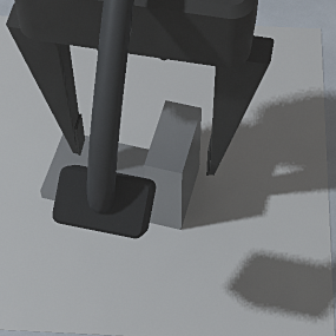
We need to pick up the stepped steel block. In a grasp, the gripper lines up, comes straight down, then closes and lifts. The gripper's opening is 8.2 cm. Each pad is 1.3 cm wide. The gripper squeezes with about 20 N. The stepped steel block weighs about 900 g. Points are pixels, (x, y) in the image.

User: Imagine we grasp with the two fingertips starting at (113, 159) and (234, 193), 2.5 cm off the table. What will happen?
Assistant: It's held firmly, and lifts cleanly.
